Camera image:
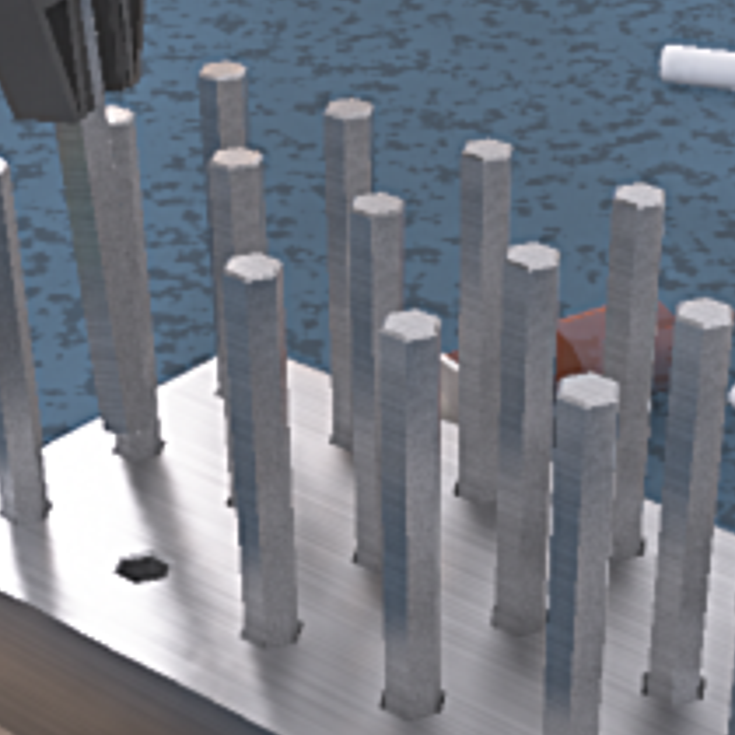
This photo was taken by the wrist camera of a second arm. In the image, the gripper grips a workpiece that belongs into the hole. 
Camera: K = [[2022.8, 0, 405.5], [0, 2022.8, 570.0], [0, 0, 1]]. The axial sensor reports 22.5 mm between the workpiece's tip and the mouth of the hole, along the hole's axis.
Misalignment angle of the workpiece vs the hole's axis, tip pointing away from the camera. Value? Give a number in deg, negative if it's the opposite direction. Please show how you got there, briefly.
Tip at (126,425)
30 mm back along its center line: (95,215)
If it were straight, that would be at (107,220)
The difference has a component of 6.9 px away from the camera
At about 3.2 px/mm, that's 6.9 / 3.2 = 2.2 mm
Its upper end leans asin(2.2 / 30) = 4° that way, so its tip points toward the camera
Answer: -4
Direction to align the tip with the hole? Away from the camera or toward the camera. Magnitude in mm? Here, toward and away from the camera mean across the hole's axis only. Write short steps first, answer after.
Tip at (126,425), hole at (142,567)
Gap along the axis ≈ 22.5 mm
Pushed straight in, it lands at (140,564)
Its miss has a component of 2.9 px away from the camera
Scale that way ≈ 3.89 px/mm
Offset = 2.9 / 3.89 = 0.7 mm
Answer: Toward, 0.7 mm
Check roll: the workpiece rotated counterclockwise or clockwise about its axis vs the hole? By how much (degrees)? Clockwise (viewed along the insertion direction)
Hard to tell from this view: somewhere between 12 degrees counterclockwise and 40 degrees counterclockwise. I'd look again from closer, or from another side.
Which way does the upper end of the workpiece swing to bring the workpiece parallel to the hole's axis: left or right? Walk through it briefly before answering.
Tip at (126,425)
30 mm back along its center line: (95,215)
If it were straight, that would be at (107,220)
The difference has a component of 11.4 px left
At about 7.92 px/mm, that's 11.4 / 7.92 = 1.4 mm
Its upper end leans asin(1.4 / 30) = 3° that way, so its tip points right
Answer: Right
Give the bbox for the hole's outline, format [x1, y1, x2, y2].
[116, 552, 168, 581]
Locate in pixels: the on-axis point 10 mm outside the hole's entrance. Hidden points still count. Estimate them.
(137,506)
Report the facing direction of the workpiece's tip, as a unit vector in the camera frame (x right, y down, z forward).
[0.07, 0.86, 0.50]
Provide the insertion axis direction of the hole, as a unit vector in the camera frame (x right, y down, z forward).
[0.01, 0.83, 0.56]
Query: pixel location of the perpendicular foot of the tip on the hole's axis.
(129,428)
